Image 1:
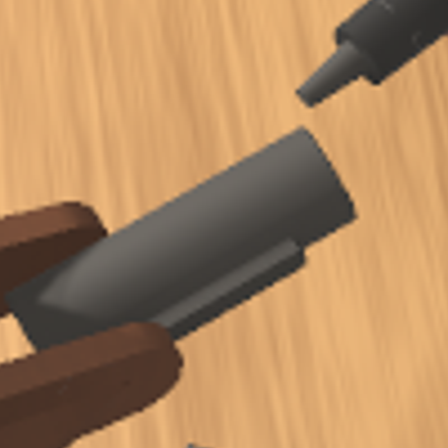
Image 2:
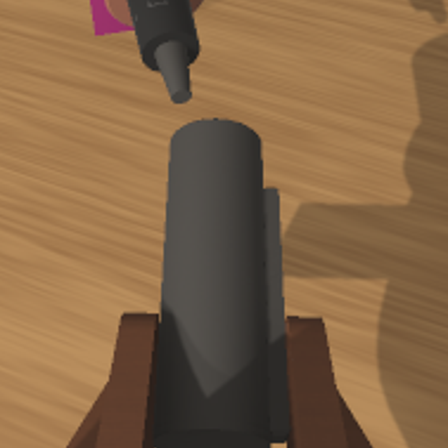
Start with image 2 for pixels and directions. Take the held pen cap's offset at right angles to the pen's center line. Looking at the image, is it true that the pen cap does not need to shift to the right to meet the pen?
Yes
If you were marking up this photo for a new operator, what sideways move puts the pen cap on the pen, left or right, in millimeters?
Left, 3.6 mm
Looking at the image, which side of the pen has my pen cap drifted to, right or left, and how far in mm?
Right, 3.6 mm
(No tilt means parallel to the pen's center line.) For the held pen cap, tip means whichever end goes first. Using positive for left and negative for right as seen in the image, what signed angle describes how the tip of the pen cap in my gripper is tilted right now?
-13°
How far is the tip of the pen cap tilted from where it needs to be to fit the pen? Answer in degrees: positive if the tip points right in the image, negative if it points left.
+13°
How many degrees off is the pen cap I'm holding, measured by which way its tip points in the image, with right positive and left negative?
13°
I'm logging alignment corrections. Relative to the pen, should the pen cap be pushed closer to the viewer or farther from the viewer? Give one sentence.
It should be pushed closer to the viewer.
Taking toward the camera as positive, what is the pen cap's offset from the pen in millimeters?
-11.8 mm
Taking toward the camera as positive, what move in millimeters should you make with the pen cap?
11.8 mm
